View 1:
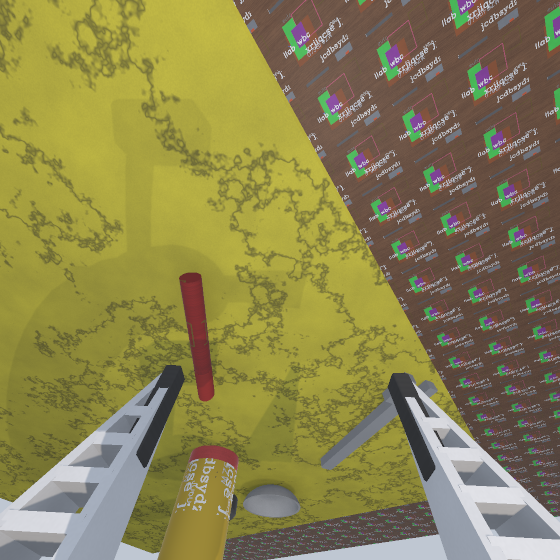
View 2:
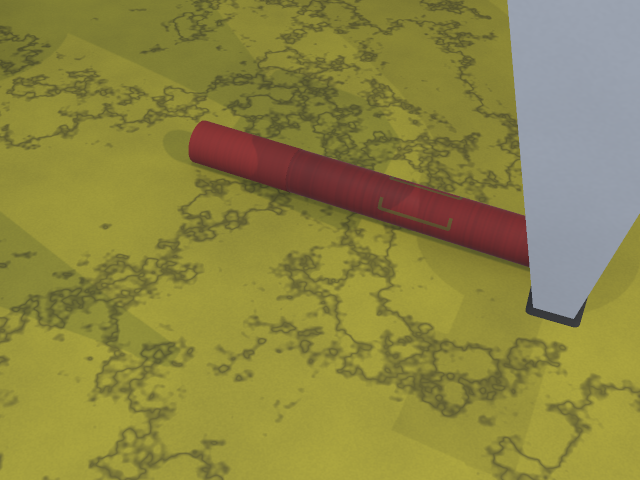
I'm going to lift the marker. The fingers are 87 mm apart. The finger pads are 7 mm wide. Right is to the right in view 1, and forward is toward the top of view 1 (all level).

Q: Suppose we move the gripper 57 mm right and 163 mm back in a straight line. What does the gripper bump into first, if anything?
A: Nothing
